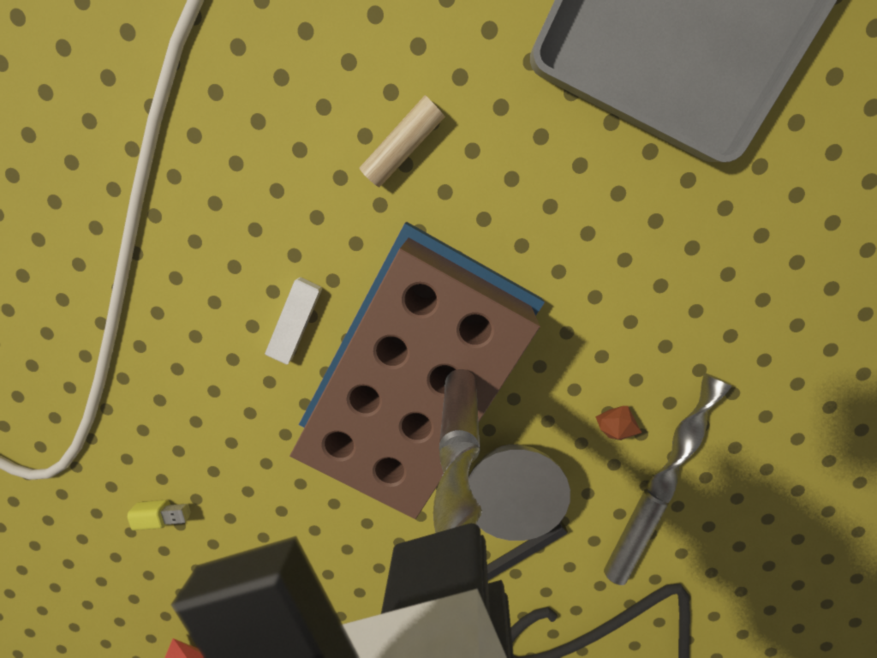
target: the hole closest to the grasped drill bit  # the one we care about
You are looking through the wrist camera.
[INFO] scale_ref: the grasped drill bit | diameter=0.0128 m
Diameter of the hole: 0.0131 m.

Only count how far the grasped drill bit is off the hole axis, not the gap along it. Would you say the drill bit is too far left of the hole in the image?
No

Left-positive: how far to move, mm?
7 mm

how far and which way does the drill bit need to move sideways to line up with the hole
7 mm left
